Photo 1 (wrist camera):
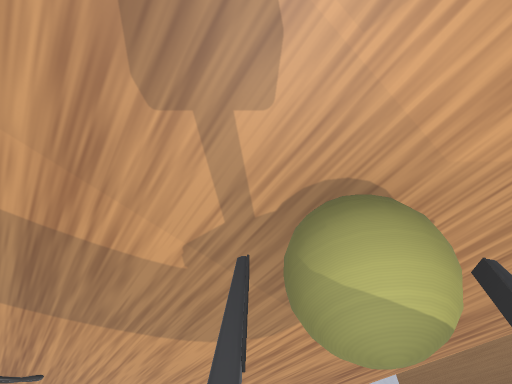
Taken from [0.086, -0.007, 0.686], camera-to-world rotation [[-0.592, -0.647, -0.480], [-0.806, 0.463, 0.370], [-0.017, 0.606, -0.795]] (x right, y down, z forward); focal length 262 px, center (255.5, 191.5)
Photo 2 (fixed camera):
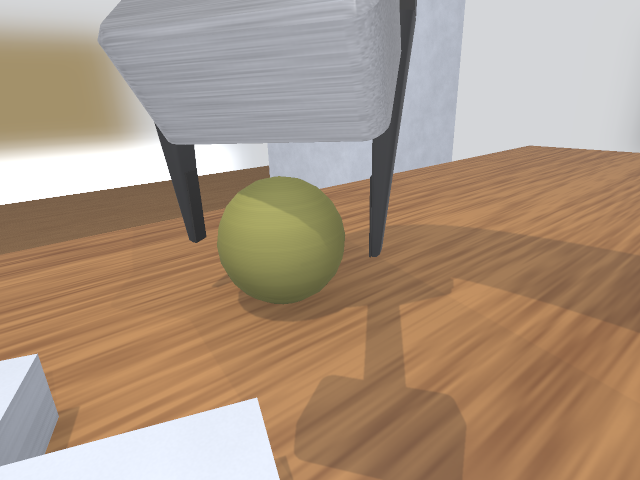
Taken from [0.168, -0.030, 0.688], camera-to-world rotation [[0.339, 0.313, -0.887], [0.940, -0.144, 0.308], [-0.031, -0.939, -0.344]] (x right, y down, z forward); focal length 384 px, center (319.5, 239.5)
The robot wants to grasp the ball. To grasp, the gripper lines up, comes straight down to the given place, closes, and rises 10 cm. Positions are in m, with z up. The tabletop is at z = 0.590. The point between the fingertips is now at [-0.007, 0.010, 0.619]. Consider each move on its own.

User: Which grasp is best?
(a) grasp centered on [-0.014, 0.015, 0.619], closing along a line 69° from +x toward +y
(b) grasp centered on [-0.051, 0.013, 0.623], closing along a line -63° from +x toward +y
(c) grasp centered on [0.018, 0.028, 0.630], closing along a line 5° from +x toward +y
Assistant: (a)

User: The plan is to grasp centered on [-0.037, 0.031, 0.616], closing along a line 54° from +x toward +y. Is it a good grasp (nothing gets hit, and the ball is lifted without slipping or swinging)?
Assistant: No

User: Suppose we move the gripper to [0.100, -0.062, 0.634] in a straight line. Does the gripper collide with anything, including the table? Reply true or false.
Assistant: false
